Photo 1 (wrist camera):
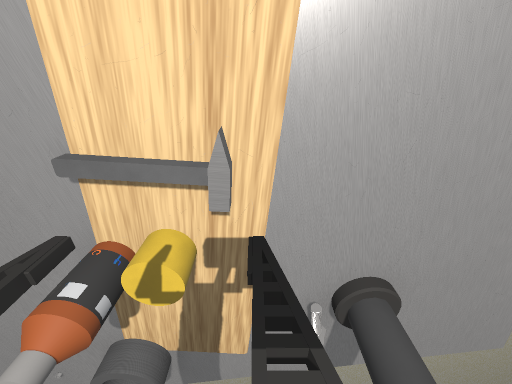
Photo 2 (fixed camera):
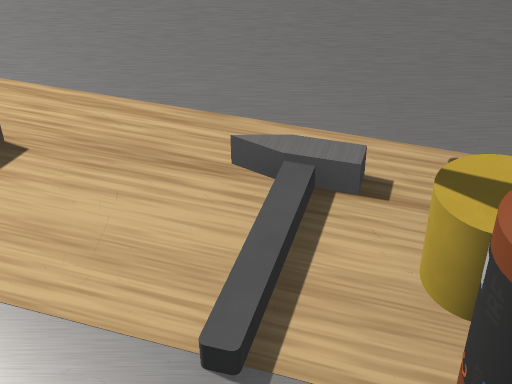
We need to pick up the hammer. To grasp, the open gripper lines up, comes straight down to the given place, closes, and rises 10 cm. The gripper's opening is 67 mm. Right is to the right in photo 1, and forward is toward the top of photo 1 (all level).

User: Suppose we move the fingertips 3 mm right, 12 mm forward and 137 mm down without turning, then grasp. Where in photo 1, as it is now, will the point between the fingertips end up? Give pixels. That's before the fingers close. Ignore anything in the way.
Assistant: (218, 132)

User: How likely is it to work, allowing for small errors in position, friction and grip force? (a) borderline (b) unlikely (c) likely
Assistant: a
